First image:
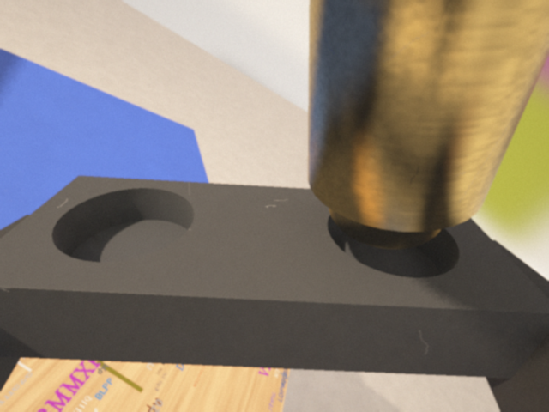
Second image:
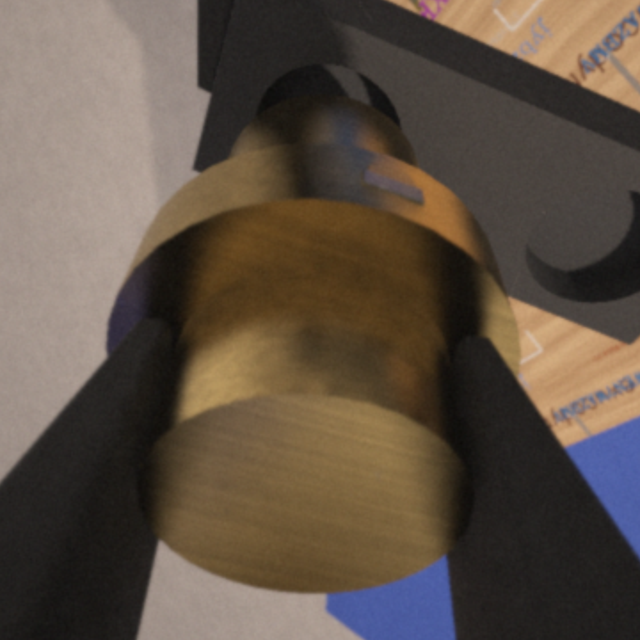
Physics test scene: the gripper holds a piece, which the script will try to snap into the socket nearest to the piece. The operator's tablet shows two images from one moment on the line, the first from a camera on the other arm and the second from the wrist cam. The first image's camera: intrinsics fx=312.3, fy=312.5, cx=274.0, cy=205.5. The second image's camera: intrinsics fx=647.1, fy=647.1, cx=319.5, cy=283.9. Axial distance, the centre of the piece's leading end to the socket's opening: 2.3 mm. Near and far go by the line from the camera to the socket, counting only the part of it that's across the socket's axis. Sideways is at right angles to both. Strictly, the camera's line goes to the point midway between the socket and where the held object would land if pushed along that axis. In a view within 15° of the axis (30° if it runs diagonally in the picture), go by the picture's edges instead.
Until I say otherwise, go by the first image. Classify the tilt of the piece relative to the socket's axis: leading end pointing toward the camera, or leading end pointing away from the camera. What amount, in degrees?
9 degrees away
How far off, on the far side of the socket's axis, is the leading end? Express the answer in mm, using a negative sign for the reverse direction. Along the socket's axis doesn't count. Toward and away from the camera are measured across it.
+2.5
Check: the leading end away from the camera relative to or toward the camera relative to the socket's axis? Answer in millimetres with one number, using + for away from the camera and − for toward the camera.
+2.5
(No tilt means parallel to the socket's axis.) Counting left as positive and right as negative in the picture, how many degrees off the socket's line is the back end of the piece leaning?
3°
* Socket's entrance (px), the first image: (390, 232)
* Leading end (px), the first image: (382, 212)
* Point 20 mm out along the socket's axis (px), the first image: (423, 126)
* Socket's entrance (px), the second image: (327, 136)
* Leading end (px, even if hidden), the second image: (323, 163)
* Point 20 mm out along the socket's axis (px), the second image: (301, 208)
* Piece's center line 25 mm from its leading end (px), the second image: (318, 254)
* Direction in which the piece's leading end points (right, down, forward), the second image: [0.03, -0.61, 0.79]
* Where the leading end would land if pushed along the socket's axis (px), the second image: (326, 155)
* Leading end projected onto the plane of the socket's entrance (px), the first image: (379, 222)
